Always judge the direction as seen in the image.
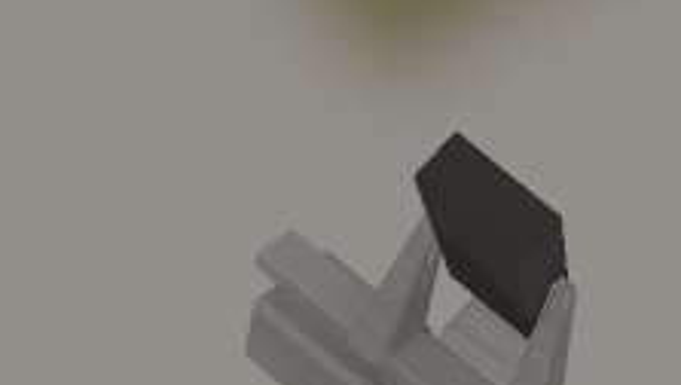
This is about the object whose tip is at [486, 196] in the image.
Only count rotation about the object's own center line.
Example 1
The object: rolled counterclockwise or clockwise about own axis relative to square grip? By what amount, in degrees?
clockwise, 3 degrees
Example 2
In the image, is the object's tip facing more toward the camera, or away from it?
toward
